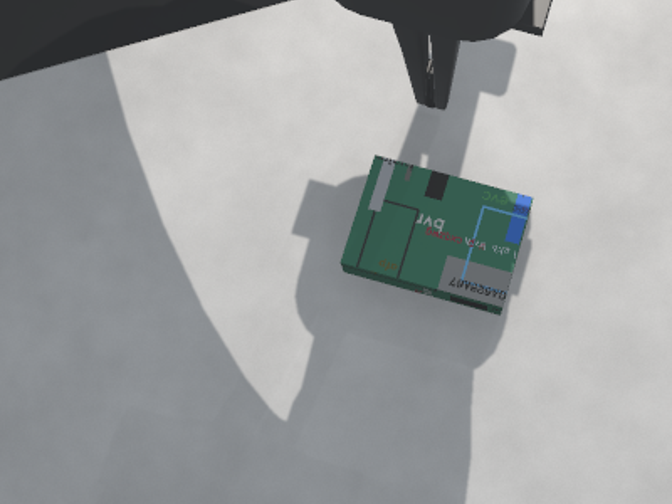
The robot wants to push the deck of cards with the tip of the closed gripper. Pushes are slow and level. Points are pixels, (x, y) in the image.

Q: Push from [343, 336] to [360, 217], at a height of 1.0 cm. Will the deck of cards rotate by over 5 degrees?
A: Yes.

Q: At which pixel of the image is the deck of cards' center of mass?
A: [437, 235]

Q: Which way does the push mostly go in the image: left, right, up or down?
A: up
